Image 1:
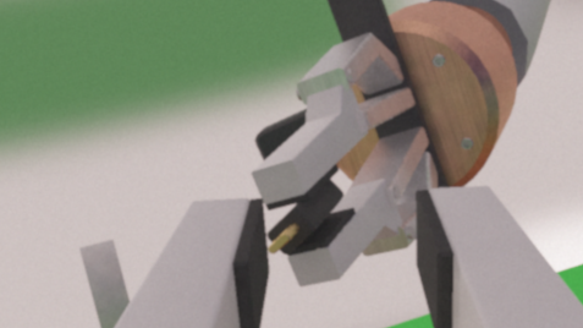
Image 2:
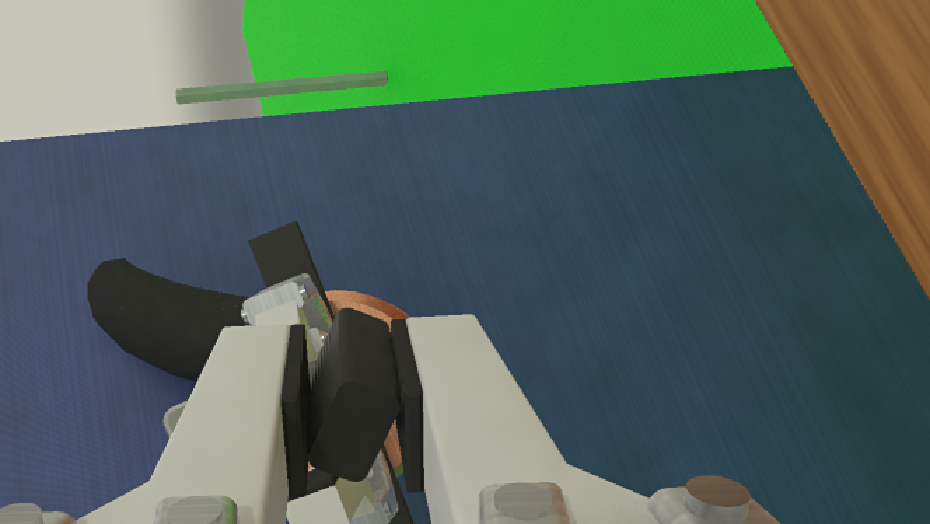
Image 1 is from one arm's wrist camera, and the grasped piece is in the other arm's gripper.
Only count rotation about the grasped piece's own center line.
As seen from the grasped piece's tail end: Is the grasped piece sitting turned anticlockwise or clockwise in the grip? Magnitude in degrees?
25 deg clockwise
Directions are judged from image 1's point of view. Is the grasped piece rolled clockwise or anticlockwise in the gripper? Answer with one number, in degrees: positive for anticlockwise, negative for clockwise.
25
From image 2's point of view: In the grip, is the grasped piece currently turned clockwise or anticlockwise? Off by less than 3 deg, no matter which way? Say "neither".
clockwise
